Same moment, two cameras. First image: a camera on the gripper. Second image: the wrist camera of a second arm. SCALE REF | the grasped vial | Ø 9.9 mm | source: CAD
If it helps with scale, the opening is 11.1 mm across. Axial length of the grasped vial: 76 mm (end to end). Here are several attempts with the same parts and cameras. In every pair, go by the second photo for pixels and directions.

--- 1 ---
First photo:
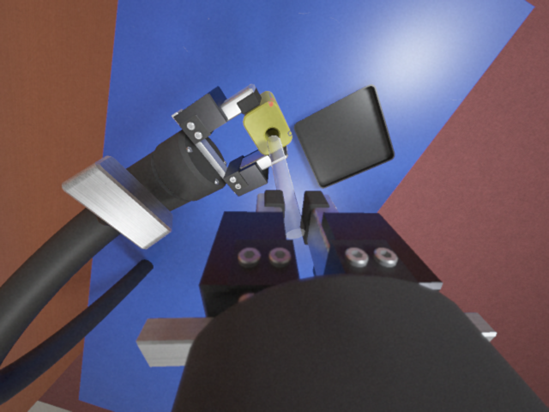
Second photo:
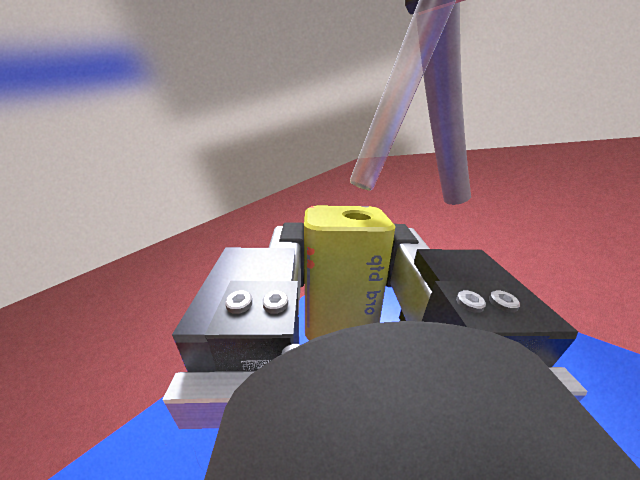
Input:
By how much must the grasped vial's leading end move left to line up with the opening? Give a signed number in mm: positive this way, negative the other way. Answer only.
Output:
0.1
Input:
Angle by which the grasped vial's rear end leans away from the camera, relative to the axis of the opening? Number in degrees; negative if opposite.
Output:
0
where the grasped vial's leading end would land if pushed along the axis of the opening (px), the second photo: (358, 214)

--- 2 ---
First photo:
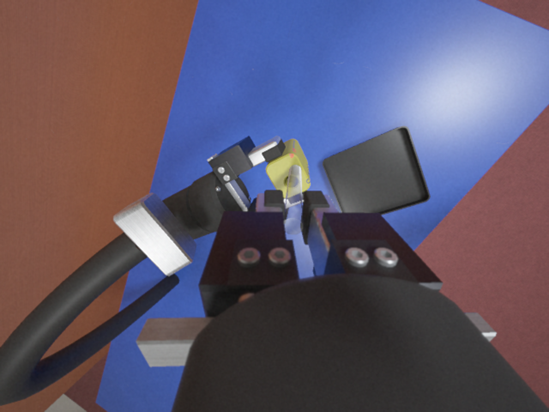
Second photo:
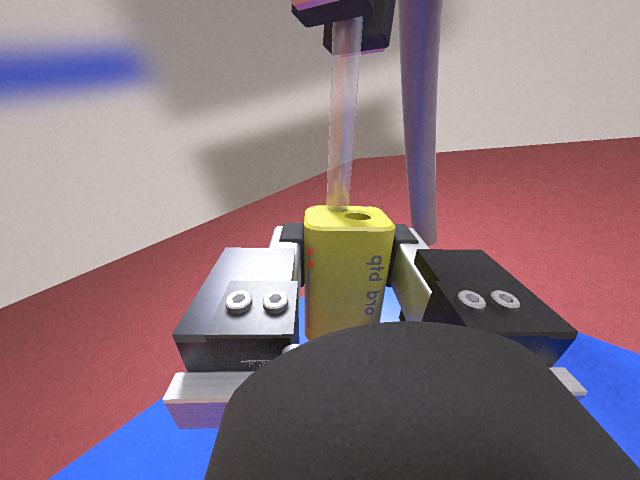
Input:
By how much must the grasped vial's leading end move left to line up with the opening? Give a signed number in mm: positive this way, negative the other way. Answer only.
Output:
-8.8
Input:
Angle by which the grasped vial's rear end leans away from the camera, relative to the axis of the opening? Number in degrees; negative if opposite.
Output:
0
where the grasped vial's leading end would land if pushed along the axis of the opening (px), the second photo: (337, 209)

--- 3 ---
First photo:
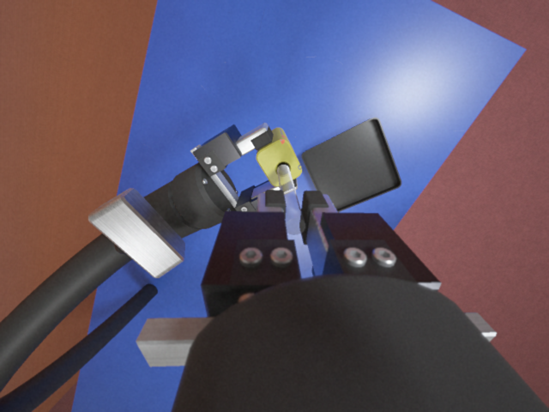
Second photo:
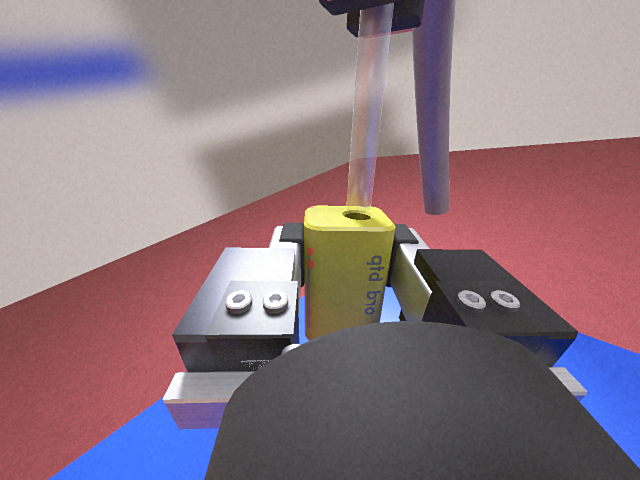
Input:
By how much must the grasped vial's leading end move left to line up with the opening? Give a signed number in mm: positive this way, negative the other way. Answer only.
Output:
0.0
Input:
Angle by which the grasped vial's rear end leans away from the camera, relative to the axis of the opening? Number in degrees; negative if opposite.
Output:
0
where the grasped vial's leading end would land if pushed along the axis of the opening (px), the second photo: (357, 214)

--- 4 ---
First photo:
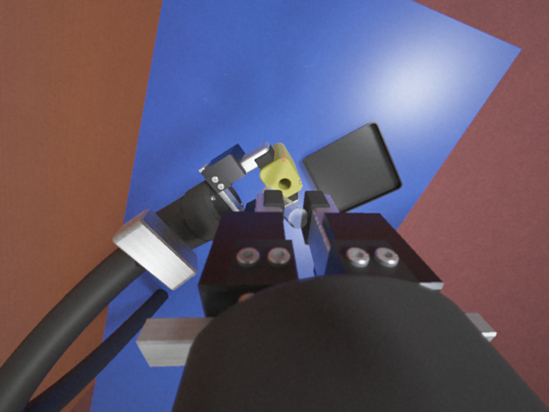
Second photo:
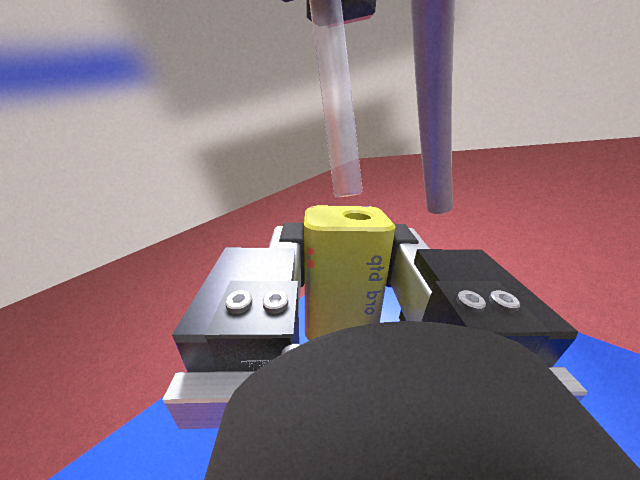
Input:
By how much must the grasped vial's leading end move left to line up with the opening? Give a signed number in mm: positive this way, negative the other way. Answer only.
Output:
-4.0
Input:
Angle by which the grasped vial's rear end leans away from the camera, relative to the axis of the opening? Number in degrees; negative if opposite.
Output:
16
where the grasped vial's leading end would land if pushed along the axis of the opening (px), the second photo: (346, 225)

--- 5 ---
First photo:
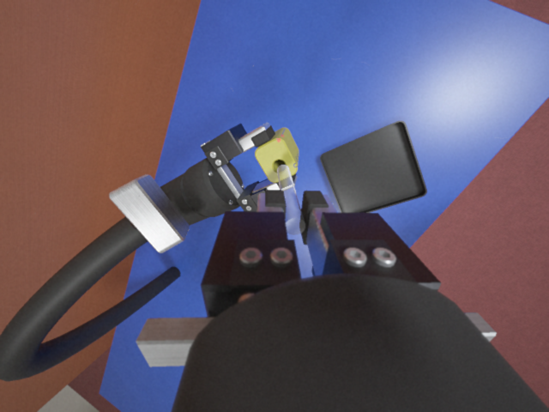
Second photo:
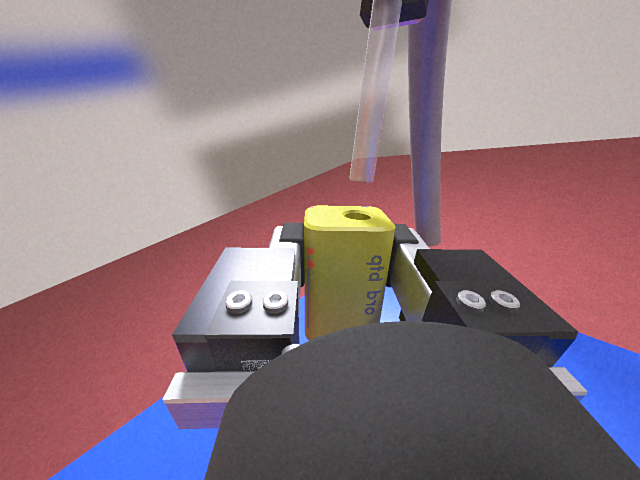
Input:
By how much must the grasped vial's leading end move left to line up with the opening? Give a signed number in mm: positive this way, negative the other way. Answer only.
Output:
0.1
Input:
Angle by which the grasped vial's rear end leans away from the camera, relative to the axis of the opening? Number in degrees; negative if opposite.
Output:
9
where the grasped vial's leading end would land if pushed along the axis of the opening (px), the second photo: (358, 211)

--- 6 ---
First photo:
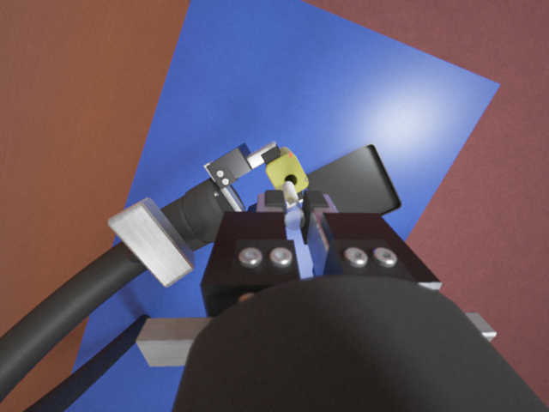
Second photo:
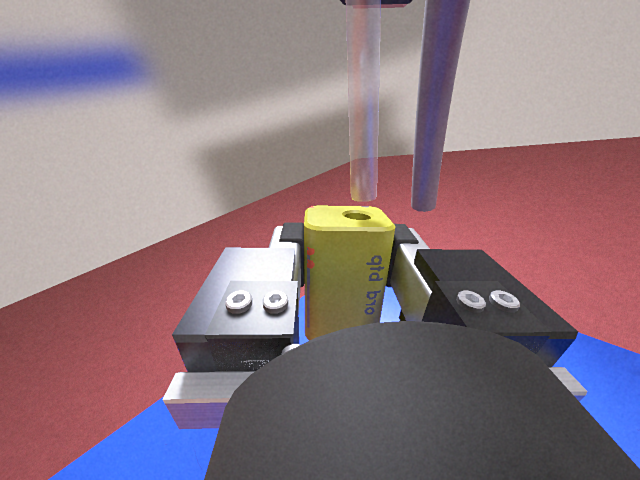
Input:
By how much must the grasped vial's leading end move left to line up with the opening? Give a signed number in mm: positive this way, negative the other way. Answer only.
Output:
1.7
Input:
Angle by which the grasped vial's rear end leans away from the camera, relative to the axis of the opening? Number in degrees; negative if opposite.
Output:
-2
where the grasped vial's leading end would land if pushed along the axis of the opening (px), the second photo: (361, 217)
